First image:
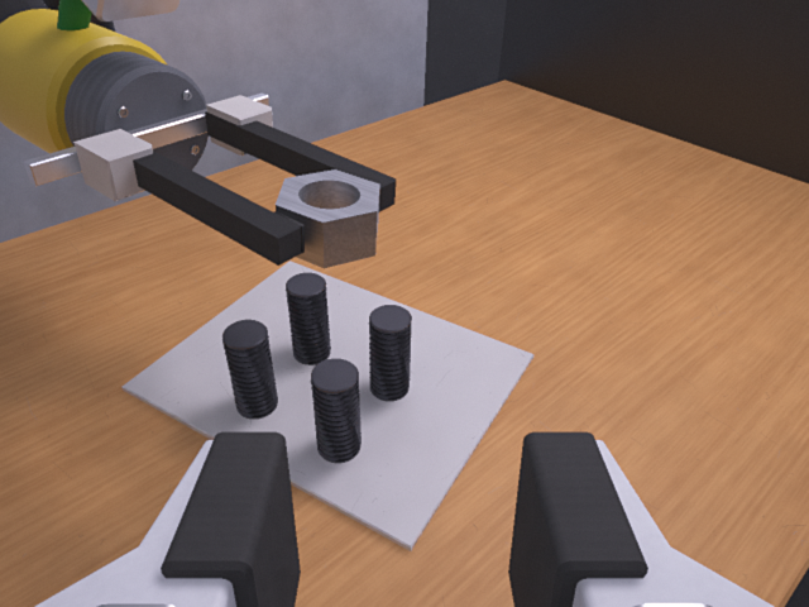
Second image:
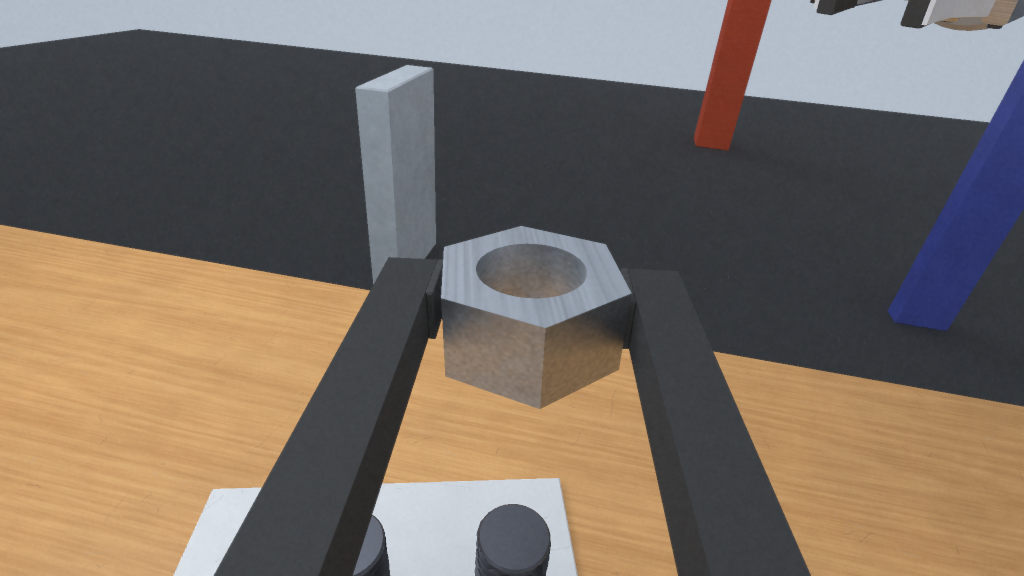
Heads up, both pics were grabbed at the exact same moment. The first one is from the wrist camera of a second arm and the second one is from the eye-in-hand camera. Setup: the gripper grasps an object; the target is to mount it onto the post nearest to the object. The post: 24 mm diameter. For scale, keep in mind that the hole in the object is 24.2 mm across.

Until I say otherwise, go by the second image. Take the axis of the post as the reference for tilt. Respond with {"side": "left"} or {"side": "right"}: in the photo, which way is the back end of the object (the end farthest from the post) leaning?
{"side": "left"}
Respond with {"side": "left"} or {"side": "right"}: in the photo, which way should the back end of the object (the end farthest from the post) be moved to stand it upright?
{"side": "right"}
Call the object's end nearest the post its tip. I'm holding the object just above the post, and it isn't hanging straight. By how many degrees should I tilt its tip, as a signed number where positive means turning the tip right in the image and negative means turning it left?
-2°
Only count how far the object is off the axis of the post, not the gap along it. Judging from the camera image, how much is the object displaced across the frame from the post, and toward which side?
2 mm toward the left
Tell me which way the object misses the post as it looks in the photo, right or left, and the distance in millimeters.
Left, 2 millimeters
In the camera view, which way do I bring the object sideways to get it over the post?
To the right
